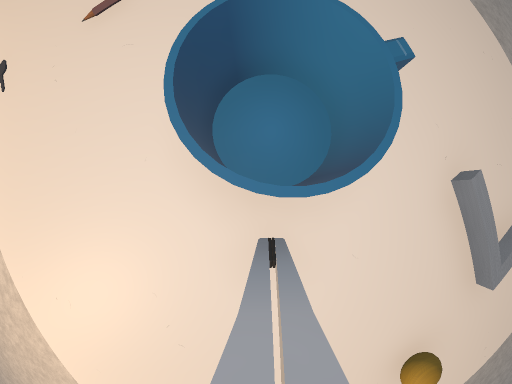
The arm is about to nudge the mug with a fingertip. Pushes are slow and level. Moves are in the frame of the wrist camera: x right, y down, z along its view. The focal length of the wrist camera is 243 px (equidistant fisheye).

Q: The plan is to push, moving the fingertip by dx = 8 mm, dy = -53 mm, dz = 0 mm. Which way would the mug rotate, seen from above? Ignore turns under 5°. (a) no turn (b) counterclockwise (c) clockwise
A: a
